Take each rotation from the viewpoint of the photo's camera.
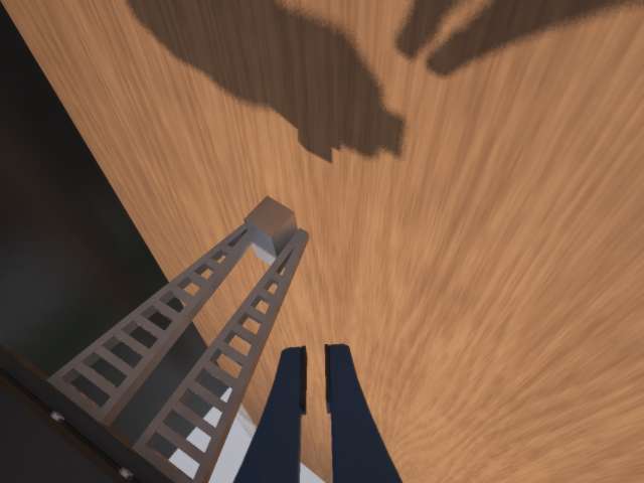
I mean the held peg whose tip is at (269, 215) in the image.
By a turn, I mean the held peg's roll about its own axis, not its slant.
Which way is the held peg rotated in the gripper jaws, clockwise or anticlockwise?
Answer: clockwise
